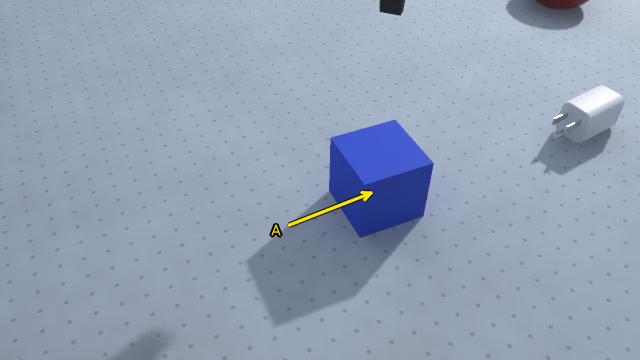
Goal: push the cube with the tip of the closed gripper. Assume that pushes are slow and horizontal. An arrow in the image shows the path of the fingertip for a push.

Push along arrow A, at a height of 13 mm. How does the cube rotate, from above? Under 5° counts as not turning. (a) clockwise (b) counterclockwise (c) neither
c

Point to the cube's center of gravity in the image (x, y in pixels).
[377, 177]
